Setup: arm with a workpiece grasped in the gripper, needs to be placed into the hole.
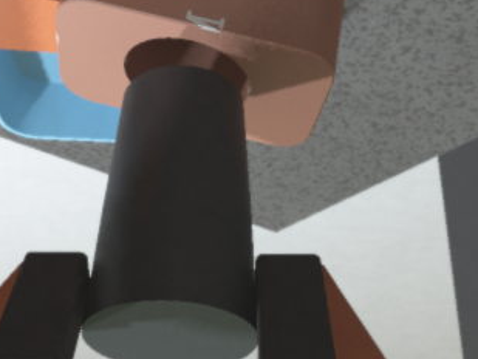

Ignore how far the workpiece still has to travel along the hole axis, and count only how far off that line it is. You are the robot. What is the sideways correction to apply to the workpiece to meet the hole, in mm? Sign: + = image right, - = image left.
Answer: -0.8 mm
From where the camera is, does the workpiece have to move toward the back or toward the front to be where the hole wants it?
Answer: back
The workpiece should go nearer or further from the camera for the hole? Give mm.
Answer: Further, 1.8 mm.
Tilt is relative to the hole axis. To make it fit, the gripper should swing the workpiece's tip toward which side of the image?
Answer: Right
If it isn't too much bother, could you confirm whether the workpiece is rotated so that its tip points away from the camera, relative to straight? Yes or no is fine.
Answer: Yes
